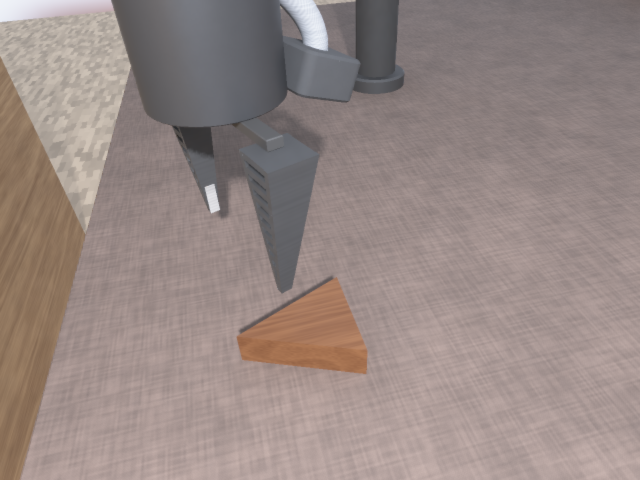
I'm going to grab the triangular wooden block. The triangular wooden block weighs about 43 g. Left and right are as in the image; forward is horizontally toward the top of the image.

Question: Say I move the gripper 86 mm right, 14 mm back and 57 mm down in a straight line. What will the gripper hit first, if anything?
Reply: Nothing
